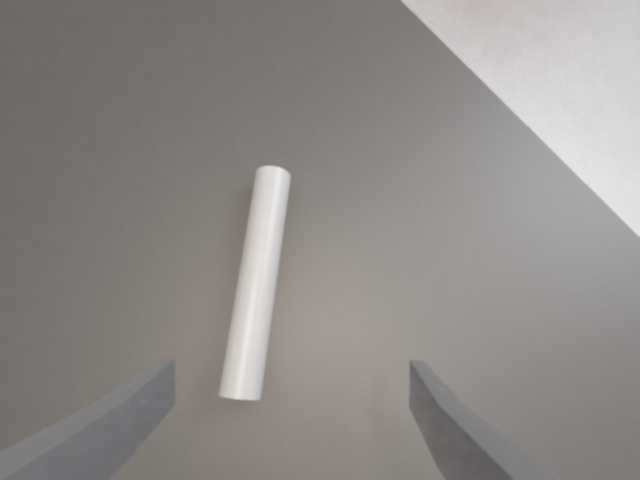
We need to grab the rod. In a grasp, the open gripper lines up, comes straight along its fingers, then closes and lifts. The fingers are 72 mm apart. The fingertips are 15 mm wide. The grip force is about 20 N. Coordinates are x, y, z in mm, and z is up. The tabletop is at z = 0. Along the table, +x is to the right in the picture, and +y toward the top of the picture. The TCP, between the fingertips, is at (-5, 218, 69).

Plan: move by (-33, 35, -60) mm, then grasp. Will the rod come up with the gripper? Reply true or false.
true

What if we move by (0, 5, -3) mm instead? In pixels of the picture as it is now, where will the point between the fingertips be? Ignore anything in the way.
(293, 366)

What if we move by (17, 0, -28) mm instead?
(342, 380)

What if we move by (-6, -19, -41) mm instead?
(284, 430)

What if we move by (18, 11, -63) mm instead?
(342, 353)

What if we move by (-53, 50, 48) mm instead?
(50, 162)

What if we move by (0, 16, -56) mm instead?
(302, 341)

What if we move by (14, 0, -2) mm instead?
(336, 382)
